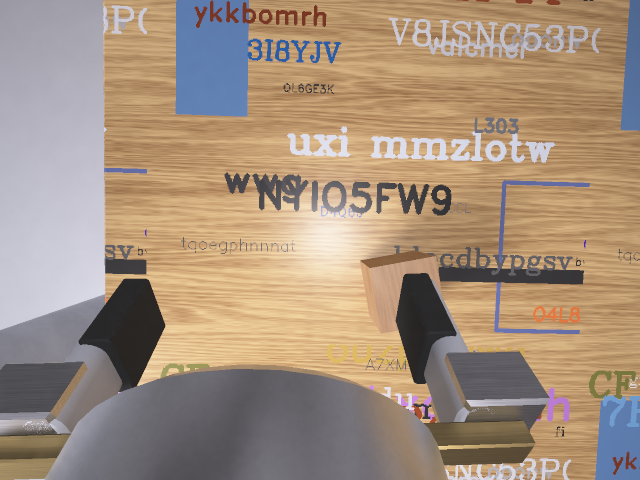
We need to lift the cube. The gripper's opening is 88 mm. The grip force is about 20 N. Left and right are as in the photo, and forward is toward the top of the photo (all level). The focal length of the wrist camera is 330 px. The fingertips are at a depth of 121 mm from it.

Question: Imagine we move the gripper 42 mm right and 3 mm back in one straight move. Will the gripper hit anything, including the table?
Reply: No.

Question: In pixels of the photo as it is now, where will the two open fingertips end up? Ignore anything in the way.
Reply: (273, 311) and (509, 306)

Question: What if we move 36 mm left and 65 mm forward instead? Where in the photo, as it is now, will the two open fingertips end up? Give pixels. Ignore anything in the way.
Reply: (48, 119) and (300, 117)

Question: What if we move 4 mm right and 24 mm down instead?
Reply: (194, 290) and (394, 286)

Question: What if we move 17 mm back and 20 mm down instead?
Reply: (181, 331) and (386, 327)

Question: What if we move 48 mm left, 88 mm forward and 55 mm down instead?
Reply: (108, 108) and (280, 107)

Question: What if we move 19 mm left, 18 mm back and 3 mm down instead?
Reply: (112, 350) and (347, 344)

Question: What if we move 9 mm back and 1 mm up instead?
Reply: (158, 329) and (399, 324)
